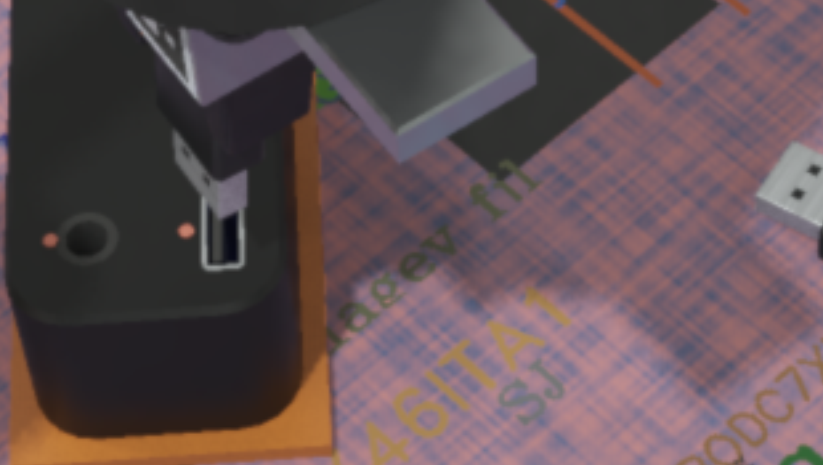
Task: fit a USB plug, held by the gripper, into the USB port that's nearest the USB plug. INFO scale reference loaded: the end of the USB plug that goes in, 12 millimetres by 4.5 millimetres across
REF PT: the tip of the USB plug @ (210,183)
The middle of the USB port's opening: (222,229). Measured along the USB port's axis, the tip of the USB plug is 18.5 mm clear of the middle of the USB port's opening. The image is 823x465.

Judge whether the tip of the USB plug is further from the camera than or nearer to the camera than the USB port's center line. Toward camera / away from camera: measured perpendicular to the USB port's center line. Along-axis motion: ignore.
nearer

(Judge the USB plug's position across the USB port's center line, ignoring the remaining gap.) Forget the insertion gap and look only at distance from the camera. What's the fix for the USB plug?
Move it away from the camera.

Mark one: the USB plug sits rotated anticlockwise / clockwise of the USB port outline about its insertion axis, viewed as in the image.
anticlockwise

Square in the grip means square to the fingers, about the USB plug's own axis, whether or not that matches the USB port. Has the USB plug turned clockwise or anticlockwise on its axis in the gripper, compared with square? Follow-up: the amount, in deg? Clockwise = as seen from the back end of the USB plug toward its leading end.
0 deg

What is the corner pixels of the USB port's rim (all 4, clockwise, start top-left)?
(205,195), (238,193), (240,264), (206,266)

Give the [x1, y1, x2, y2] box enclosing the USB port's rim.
[205, 193, 240, 266]

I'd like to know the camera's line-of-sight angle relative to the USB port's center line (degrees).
34 deg

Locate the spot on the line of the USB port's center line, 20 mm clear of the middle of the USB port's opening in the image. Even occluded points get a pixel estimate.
(209,149)

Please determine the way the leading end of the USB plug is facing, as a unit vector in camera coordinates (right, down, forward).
[-0.04, 0.58, 0.81]

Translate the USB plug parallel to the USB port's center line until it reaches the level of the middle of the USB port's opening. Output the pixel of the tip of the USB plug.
(223,257)

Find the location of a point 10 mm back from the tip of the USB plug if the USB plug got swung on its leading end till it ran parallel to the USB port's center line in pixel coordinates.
(203,140)
